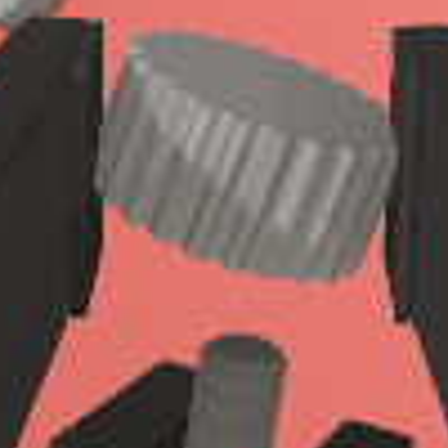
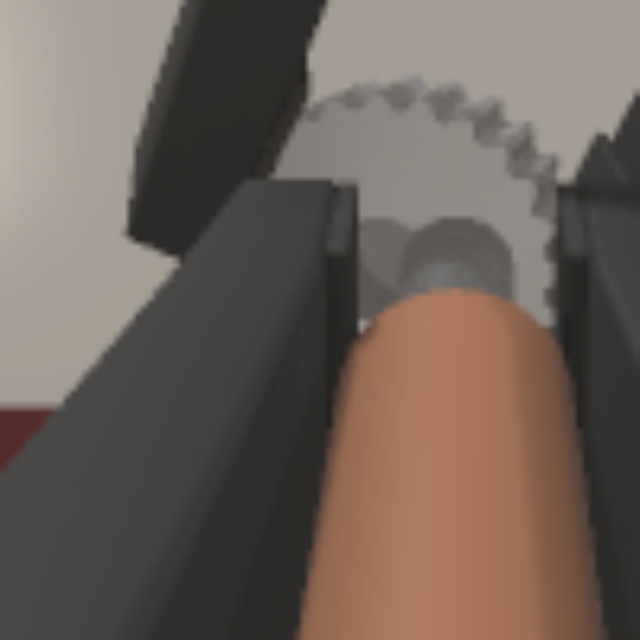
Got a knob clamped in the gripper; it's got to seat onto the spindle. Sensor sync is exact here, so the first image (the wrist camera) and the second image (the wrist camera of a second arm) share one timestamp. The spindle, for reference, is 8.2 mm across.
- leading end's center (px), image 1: (223, 212)
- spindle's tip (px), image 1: (245, 348)
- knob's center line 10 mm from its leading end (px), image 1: (260, 119)
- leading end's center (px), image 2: (380, 270)
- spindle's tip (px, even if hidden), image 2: (456, 267)
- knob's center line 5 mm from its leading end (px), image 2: (393, 258)
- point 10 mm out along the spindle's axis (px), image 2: (457, 228)
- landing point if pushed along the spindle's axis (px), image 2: (374, 317)
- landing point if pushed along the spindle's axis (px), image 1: (207, 316)
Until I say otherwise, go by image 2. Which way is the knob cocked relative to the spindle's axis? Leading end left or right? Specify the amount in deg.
11 deg left
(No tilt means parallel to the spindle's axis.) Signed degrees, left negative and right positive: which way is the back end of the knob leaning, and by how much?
+11°
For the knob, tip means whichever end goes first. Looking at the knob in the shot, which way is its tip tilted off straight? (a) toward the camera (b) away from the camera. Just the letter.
a
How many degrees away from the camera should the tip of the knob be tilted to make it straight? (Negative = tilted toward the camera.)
5°
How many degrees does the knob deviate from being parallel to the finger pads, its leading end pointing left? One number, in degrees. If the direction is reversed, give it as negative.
19
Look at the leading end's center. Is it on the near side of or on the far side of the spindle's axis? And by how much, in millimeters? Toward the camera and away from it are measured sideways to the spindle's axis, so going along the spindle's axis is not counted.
4.2 mm to the far side
